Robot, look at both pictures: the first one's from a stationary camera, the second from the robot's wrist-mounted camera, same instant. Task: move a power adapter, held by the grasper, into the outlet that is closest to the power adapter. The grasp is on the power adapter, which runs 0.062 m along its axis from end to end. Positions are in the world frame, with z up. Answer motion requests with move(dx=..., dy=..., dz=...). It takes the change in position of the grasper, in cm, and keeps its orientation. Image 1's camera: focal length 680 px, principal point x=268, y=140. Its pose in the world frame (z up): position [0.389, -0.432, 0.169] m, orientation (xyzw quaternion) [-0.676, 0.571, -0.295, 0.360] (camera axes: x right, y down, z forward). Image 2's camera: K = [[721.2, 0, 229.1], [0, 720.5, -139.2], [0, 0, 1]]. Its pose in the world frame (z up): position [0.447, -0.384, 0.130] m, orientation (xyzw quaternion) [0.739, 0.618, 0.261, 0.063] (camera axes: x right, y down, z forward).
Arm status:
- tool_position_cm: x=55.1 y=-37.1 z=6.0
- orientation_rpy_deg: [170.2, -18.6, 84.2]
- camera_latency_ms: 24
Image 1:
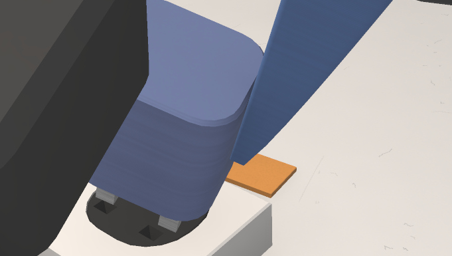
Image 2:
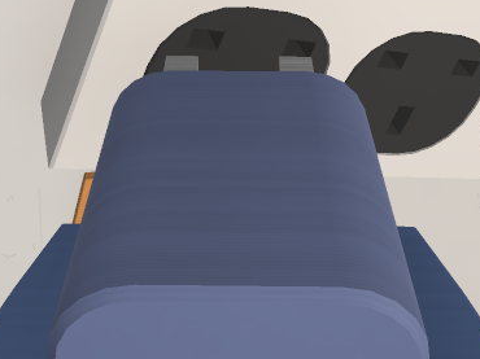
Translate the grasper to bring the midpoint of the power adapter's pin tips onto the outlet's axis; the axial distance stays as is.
move(dx=0.1, dy=0.2, dz=0.0)
